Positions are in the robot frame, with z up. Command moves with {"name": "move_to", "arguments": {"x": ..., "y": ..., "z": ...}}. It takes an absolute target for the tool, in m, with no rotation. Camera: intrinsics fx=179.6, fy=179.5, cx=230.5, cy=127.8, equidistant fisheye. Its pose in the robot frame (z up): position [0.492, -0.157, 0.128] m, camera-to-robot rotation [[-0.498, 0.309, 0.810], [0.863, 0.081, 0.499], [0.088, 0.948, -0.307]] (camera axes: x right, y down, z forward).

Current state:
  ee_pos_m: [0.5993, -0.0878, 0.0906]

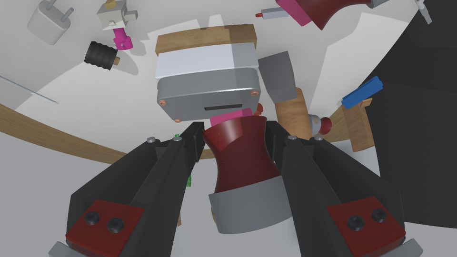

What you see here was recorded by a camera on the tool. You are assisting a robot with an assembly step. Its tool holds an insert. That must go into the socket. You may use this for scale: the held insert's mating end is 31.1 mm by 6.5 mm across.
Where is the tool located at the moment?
[0.5993, -0.0878, 0.0906]
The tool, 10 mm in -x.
{"name": "move_to", "arguments": {"x": 0.5893, "y": -0.0878, "z": 0.0906}}
